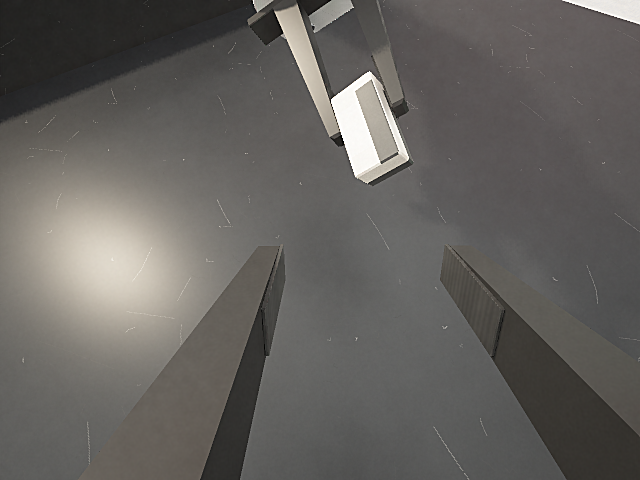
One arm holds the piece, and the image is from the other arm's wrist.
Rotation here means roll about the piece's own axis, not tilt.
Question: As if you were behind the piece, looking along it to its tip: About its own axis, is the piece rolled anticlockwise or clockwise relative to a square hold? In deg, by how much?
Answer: Clockwise, 10°
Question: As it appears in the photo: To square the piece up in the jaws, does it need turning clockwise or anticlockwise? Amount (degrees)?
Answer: Clockwise, 10°
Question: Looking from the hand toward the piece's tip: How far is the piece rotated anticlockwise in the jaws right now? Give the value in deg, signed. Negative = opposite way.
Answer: -10
